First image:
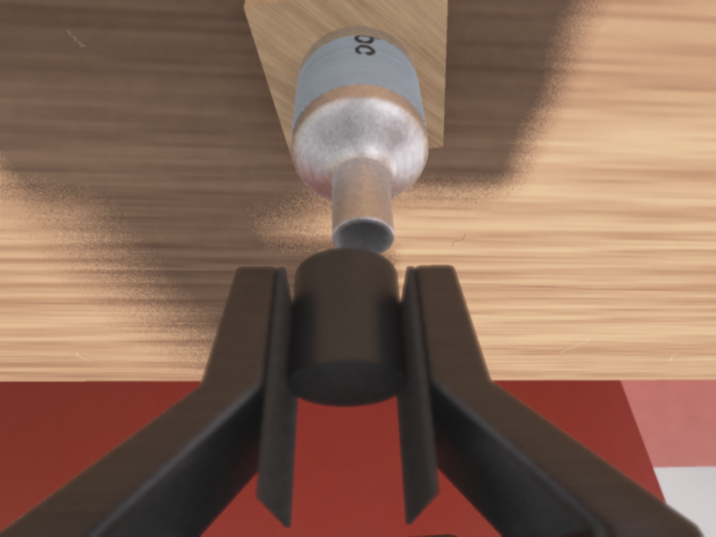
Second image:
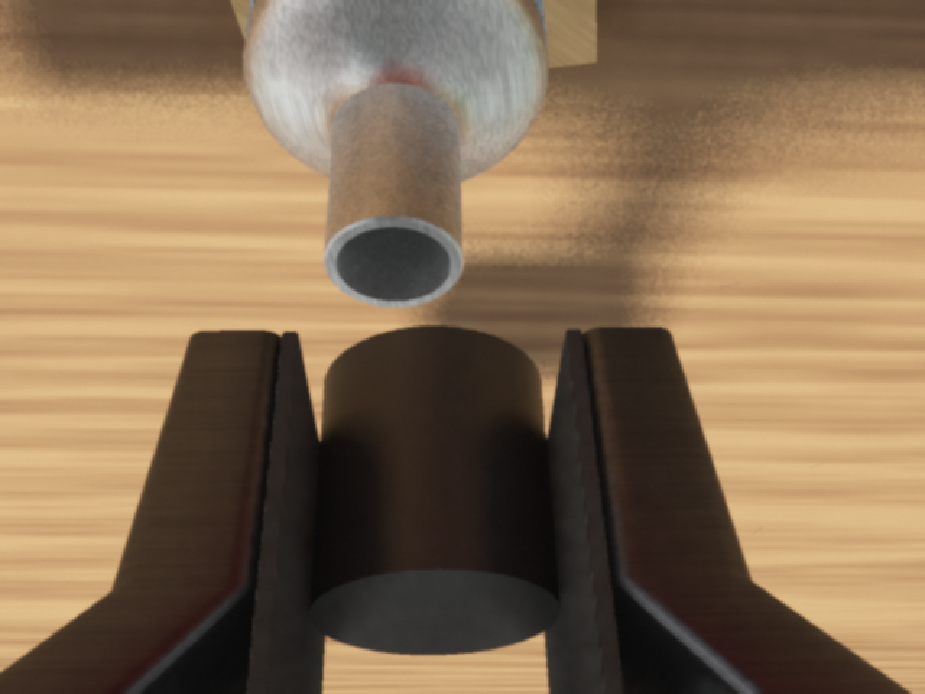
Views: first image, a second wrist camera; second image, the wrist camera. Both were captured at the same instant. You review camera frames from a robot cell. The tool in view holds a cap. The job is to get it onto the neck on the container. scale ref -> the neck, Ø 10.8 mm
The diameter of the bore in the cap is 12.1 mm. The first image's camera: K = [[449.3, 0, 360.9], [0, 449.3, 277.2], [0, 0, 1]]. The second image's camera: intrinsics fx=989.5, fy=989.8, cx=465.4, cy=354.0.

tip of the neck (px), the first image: x=363, y=239
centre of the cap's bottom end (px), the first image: x=346, y=279
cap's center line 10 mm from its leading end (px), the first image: x=346, y=336
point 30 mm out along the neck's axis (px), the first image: x=369, y=413
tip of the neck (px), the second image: x=393, y=266
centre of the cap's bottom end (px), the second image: x=432, y=386
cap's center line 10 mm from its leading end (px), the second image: x=434, y=510
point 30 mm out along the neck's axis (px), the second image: x=386, y=651
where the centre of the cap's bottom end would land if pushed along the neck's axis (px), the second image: x=432, y=283
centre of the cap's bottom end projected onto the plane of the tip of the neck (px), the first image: x=346, y=231

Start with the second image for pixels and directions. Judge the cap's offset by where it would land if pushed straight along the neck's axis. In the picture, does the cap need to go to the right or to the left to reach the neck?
It needs to go to the left.

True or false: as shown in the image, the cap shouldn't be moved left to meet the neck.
False

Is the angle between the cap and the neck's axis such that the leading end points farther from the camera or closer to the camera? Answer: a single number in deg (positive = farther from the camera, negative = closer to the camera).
-1

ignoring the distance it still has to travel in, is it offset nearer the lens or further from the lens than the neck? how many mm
further from the lens, 2.1 mm

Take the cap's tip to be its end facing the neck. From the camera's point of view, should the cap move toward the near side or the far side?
Toward the near side.

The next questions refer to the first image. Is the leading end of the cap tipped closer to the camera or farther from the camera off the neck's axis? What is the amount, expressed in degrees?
1° farther

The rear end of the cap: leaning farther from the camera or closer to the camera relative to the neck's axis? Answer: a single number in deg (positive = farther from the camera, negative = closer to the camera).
-1

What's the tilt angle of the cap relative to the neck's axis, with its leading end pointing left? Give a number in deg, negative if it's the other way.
0
